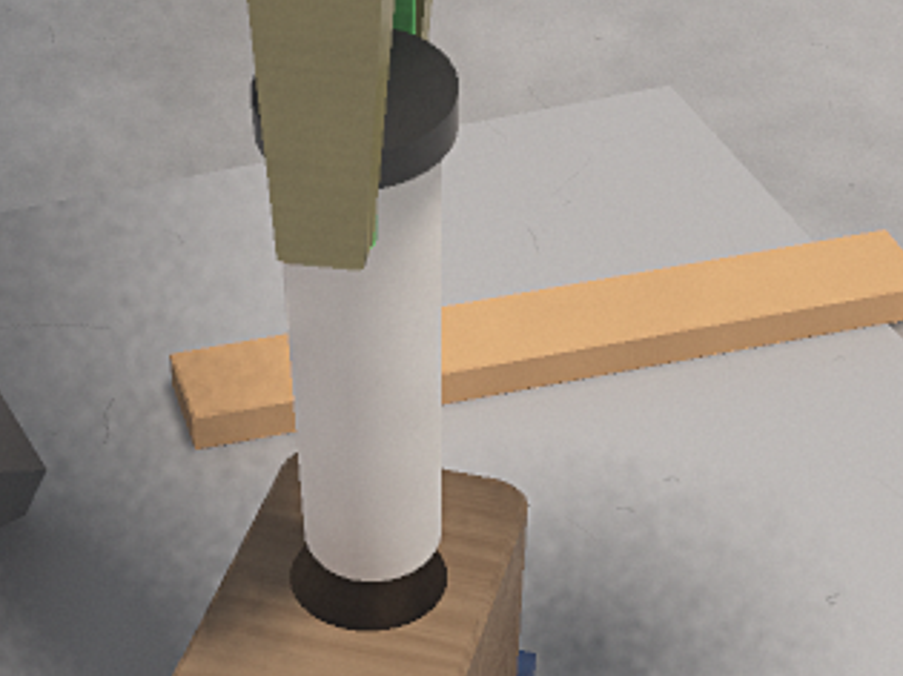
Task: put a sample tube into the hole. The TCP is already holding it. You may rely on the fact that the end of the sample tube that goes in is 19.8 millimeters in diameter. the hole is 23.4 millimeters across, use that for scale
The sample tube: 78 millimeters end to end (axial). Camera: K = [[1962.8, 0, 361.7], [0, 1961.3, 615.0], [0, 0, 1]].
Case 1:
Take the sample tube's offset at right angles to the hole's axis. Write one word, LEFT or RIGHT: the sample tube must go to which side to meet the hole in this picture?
LEFT
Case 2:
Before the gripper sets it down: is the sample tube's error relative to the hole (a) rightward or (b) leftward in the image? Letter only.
a
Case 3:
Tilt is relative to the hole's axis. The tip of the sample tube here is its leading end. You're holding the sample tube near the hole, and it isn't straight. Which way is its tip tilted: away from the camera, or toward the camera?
away
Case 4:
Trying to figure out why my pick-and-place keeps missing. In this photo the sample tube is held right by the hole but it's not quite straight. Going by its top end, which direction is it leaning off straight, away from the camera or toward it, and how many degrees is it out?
Toward the camera, 7°
